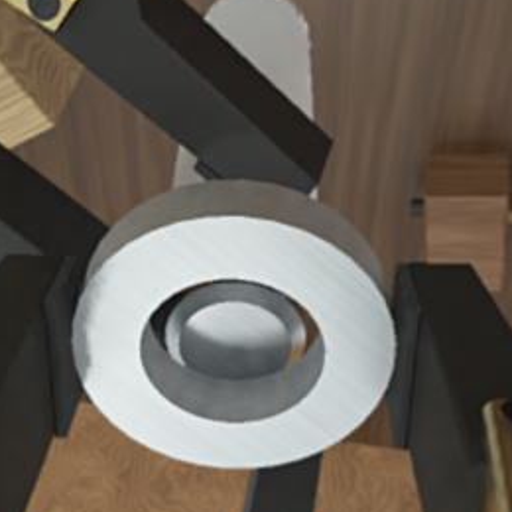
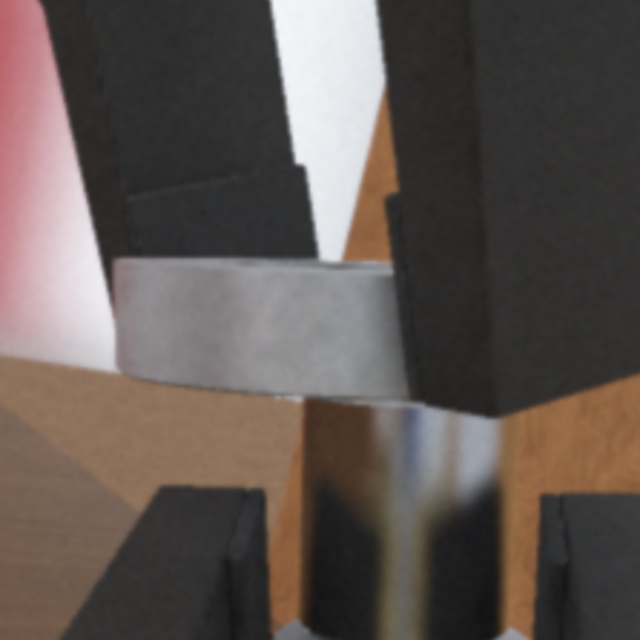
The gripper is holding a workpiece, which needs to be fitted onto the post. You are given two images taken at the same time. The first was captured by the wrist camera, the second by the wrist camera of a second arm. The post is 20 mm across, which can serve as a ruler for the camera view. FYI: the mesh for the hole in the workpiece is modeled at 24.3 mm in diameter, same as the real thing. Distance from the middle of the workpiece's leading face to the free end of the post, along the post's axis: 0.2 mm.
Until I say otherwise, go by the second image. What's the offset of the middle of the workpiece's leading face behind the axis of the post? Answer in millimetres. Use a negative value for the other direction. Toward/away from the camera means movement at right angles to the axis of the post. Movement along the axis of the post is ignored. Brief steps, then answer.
The second image: leading end at [355, 373], post at [413, 372]
The first image: leading end at [234, 313], post at [234, 347]
Let g be the gap along the axis, d the offset away from the second image's camera, and s the offset to the right in the second image
s ≈ -5.1 mm
In the second image it looks -0.2 mm out along the axis: 1.0 g + 0.09 d = -0.2
In the first image it looks -0.3 mm across the axis (right is positive): 0.85 d - 0.53 s = -0.3
Solving: g = 0.1 mm, d = -3.5 mm
Answer: -3.5
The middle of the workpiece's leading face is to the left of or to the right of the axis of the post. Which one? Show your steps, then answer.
Leading end at [355, 373], post at [413, 372]
Gap along the axis ≈ 0.2 mm
Pushed straight on, it lands at [355, 374]
Its miss has a component of 57.3 px to the left
Scale that way ≈ 11.15 px/mm
Offset = 57.3 / 11.15 = 5.1 mm
Answer: Left
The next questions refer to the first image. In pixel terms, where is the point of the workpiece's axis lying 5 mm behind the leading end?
[233, 335]
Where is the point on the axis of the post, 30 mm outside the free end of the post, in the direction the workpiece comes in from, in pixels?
[224, 507]
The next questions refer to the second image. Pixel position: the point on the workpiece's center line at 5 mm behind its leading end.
[357, 315]
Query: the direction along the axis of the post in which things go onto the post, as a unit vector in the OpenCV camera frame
[-0.03, 0.96, 0.27]
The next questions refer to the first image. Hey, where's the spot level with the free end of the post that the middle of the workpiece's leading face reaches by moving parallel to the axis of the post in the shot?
[234, 312]
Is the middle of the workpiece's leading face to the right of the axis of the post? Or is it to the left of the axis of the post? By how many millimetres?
Left, 0.3 mm
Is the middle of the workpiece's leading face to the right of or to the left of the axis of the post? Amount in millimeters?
Left, 0.3 mm
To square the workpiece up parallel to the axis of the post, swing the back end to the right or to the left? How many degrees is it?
0°
